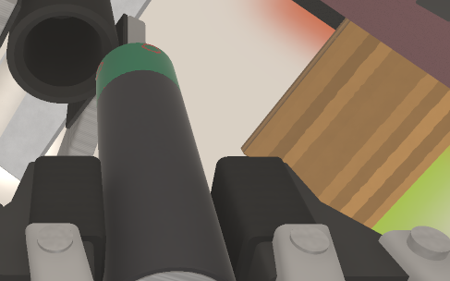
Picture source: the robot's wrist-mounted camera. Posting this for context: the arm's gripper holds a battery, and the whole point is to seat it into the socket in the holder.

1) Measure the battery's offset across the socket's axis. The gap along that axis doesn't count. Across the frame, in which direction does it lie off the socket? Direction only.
right

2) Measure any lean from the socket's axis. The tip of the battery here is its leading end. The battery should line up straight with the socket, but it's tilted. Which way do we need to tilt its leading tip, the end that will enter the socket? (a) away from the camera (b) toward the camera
b

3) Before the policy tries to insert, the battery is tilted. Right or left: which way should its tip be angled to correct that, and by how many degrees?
Left, 2 degrees

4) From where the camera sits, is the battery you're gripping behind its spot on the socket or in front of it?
Behind

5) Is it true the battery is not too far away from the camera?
No

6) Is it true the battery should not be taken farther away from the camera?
Yes
